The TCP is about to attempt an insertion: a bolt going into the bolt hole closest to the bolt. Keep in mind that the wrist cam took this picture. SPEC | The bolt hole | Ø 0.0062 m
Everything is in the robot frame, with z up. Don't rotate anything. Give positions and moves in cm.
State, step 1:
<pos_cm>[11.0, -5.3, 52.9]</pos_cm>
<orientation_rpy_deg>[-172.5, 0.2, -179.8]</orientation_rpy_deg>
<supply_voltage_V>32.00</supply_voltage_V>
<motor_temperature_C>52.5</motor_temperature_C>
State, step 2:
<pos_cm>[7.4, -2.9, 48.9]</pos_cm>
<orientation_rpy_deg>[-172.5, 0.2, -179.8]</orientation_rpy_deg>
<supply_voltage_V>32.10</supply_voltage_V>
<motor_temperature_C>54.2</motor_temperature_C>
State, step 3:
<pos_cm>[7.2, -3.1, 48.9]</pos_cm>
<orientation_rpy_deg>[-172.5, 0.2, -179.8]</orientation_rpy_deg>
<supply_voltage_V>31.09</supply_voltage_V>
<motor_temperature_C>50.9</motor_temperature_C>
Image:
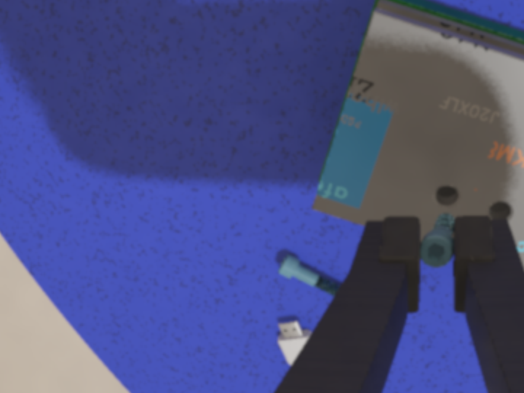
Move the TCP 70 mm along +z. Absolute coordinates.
[7.2, -3.1, 55.9]
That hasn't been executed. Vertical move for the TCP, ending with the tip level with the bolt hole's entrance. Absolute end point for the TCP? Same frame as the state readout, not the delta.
[7.2, -3.1, 47.9]
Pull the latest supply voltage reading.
31.09 V
